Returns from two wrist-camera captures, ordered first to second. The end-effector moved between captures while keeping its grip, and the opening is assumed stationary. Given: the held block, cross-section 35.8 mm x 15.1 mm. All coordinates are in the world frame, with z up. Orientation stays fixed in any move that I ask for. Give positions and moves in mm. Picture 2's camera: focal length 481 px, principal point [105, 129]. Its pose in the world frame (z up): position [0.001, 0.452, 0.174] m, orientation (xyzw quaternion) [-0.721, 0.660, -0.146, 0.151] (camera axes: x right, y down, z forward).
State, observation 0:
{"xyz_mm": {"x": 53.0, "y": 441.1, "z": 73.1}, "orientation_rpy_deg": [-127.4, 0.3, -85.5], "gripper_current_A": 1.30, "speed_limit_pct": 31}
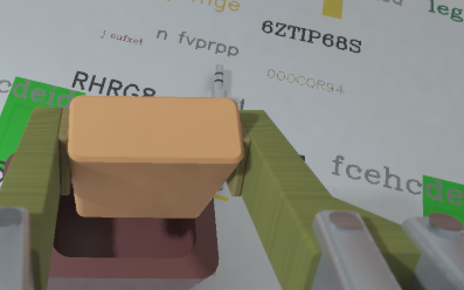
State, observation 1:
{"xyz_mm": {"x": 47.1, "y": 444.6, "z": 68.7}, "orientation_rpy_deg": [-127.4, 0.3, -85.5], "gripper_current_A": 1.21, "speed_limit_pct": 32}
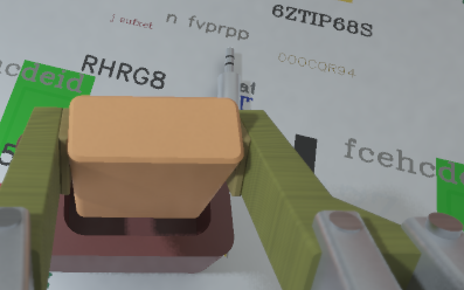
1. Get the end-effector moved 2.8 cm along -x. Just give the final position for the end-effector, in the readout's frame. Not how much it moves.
{"x": 19.1, "y": 444.6, "z": 68.7}
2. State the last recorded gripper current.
1.21 A
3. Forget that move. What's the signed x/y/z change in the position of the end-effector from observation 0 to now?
{"x": -5.9, "y": 3.5, "z": -4.4}
